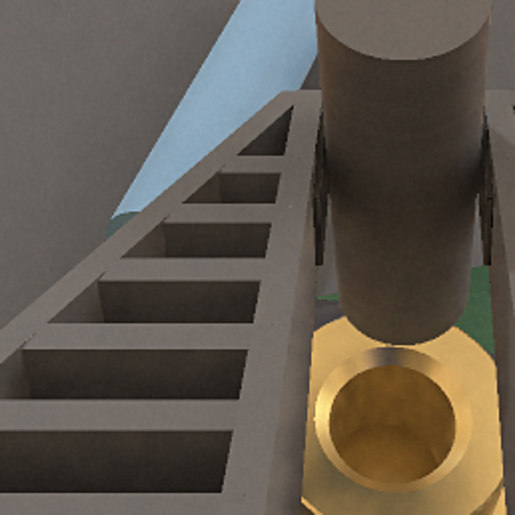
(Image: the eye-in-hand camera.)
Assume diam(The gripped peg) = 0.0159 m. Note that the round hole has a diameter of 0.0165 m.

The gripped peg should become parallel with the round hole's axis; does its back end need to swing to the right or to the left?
Right

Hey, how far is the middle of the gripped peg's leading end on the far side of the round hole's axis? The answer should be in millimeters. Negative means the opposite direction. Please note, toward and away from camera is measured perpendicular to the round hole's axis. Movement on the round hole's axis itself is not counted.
8.6

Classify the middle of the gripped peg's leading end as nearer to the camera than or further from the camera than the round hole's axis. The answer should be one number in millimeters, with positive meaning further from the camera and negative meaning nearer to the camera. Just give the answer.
8.6

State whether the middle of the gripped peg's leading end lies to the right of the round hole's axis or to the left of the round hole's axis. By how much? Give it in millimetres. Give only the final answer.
1.6 mm left

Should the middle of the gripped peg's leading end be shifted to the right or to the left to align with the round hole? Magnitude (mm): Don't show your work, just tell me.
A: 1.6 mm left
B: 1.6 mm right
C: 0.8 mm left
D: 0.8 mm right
B
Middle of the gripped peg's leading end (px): (403, 287)
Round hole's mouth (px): (393, 416)
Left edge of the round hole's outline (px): (330, 405)
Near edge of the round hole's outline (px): (383, 477)
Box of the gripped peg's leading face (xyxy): [337, 233, 468, 345]
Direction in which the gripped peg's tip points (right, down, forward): [0.00, 0.61, 0.79]
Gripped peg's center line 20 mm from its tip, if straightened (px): (418, 192)
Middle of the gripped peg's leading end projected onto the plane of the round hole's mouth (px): (392, 355)
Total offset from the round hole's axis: 8.8 mm
